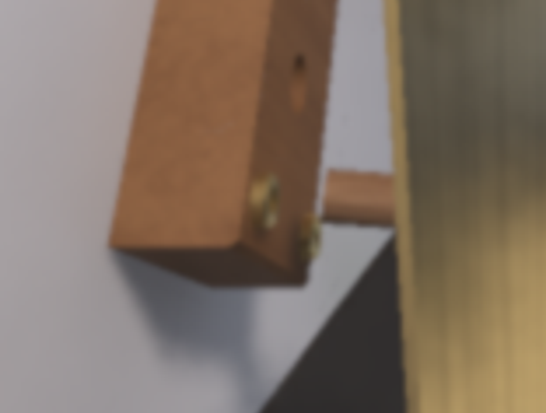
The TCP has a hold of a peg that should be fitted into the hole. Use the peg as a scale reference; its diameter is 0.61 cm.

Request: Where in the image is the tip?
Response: (325, 195)
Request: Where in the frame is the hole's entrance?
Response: (299, 83)
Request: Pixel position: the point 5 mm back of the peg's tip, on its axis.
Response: (369, 199)
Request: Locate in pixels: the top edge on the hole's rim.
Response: (300, 53)
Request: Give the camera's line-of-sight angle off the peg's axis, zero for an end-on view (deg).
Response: 86
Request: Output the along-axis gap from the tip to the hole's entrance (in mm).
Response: 5.1
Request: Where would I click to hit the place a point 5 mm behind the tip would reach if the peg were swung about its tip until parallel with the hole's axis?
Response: (369, 196)
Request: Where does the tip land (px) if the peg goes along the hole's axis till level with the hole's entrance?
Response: (280, 195)
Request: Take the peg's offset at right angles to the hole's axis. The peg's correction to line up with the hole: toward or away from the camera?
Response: Away
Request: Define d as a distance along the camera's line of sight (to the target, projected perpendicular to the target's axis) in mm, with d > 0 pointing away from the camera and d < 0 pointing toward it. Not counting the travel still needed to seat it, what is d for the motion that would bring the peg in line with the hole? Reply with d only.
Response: 5.7
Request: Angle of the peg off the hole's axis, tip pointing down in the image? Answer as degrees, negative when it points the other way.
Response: -4
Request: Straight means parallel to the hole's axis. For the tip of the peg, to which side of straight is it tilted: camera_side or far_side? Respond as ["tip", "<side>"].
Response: ["tip", "camera_side"]
